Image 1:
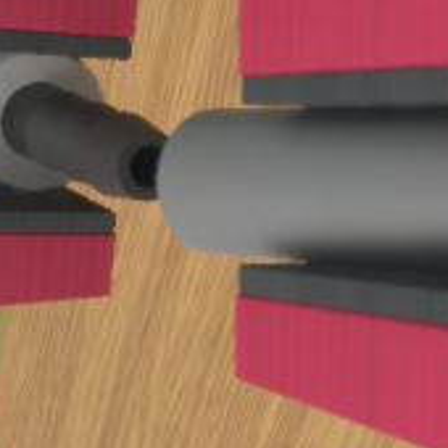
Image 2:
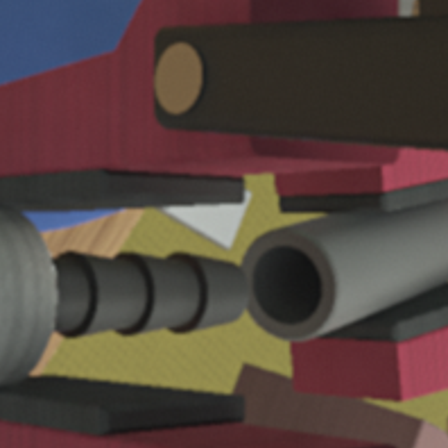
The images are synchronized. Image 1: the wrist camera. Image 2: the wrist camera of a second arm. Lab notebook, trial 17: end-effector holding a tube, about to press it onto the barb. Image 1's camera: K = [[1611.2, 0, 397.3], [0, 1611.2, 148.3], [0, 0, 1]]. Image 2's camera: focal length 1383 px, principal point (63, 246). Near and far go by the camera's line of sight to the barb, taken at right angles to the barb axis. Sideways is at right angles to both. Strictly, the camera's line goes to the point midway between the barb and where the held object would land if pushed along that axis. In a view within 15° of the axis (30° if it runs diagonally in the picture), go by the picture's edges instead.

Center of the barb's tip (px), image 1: (150, 166)
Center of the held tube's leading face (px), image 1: (212, 180)
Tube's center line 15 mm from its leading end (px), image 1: (337, 185)
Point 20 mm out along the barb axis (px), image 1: (257, 210)
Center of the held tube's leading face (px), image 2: (286, 285)
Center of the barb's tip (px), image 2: (226, 292)
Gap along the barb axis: 10.0 mm
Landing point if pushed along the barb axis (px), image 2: (218, 286)
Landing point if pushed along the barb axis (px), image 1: (161, 160)
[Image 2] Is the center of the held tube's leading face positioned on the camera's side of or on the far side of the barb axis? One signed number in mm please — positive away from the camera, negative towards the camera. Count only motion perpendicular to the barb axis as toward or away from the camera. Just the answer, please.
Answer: 1.0
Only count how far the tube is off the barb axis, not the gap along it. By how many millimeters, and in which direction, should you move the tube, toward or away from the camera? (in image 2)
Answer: 1.0 mm toward the camera
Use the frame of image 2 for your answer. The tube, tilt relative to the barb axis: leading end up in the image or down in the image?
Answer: Down
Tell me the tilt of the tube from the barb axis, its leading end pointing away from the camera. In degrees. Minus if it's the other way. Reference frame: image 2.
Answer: -12
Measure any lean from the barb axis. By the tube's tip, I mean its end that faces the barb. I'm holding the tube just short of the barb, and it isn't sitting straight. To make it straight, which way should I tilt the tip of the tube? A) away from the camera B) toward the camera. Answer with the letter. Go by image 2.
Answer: A
